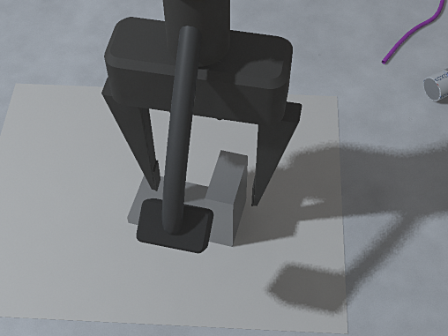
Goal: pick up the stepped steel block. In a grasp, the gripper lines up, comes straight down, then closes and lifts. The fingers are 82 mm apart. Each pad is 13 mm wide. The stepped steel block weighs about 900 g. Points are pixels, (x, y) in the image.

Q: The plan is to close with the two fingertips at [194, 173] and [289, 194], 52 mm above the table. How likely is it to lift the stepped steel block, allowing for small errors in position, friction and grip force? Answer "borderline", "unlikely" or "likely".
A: likely
